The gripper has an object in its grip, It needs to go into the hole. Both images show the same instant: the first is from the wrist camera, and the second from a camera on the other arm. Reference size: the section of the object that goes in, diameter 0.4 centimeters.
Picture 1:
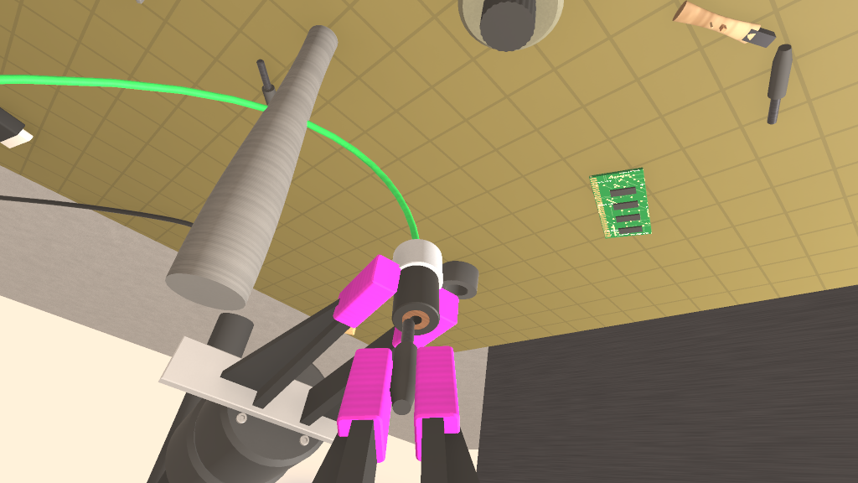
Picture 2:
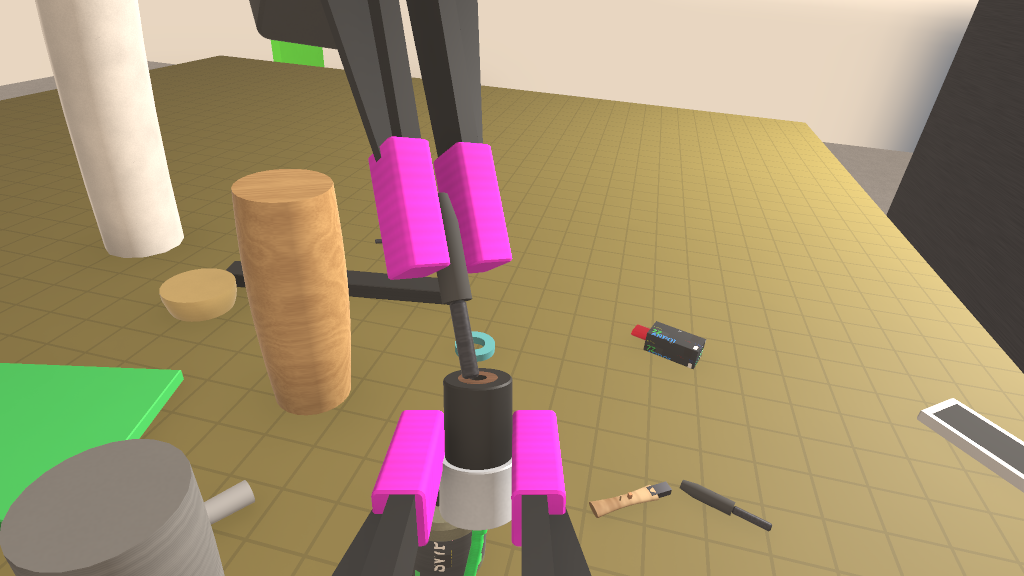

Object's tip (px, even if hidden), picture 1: [408, 323]
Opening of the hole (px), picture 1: [415, 320]
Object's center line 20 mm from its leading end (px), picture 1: [406, 355]
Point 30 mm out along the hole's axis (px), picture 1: [413, 397]
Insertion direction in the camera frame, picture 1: [0.00, -0.60, 0.80]
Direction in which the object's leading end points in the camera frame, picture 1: [0.00, -0.32, 0.95]
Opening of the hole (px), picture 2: [477, 377]
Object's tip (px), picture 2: [471, 378]
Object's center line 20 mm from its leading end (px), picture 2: [455, 293]
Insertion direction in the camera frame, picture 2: [0.00, 0.99, 0.15]
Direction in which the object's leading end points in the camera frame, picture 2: [0.19, 0.98, -0.11]
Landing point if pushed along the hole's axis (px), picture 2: [471, 380]
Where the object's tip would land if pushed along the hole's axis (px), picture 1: [408, 321]
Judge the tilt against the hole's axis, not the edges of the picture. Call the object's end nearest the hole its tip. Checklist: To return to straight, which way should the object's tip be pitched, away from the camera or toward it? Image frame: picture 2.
The tip should be pitched 16° away from the camera.
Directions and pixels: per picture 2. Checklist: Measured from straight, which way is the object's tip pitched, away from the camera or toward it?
The tip is pitched 16° toward the camera.
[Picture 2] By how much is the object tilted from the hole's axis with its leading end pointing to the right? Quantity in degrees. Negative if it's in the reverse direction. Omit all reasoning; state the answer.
+10
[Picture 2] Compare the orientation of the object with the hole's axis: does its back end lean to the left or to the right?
Left
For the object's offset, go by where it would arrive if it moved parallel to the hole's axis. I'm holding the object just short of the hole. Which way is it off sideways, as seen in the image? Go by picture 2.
Left.
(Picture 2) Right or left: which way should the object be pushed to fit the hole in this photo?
It should be pushed to the right.
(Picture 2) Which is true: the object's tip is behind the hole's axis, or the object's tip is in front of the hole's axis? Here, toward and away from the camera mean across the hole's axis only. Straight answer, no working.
In front
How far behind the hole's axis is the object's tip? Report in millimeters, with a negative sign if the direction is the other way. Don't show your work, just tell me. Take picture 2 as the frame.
-2.0
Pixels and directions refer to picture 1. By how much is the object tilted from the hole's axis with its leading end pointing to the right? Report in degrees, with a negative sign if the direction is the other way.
+1
